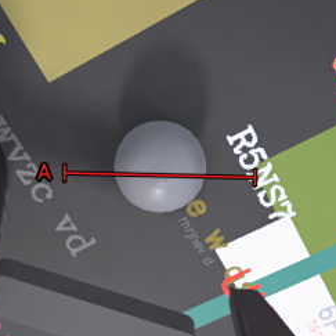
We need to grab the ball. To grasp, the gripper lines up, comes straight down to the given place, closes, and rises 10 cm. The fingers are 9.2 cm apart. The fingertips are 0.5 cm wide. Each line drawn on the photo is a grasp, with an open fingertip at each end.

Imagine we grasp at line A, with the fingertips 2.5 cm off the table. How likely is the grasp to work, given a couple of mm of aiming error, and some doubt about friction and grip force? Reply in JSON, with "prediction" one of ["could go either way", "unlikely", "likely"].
{"prediction": "likely"}
